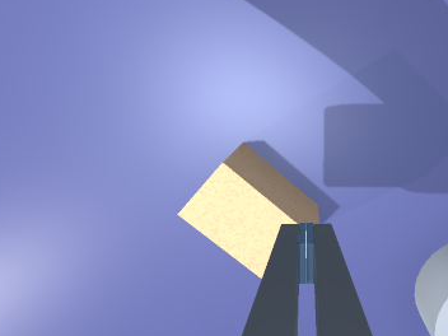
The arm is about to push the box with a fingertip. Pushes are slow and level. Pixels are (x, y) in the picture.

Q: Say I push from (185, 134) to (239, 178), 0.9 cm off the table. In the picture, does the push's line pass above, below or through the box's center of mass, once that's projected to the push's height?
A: Through it

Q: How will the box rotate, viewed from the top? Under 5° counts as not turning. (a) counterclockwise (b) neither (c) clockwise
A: b
